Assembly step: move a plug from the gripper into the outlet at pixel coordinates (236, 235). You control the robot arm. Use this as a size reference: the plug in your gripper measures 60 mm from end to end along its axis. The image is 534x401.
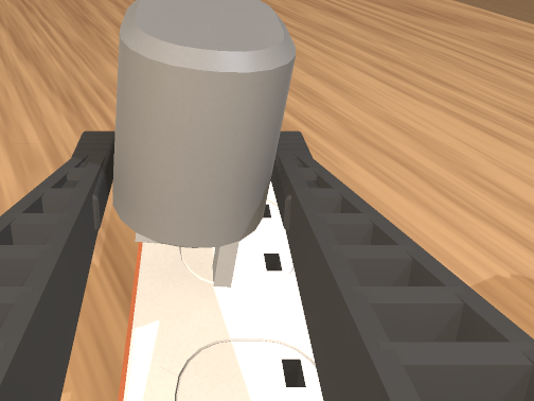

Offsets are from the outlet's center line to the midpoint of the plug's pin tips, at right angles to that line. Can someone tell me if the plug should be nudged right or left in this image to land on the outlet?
It should be nudged right.

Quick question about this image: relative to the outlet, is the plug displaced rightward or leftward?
It's displaced leftward.

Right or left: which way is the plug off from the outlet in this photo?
It's off to the left.

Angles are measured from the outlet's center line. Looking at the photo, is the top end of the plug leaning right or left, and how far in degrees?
Right, 5.8°

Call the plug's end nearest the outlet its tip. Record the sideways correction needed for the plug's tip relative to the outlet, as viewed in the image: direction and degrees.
Right, 5.8°

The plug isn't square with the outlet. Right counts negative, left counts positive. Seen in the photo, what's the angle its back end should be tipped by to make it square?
5.8°

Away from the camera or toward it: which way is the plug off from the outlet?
toward

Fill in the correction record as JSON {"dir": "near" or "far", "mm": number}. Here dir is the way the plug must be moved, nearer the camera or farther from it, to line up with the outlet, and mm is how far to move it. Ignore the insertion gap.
{"dir": "far", "mm": 22.5}

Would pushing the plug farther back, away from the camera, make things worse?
No
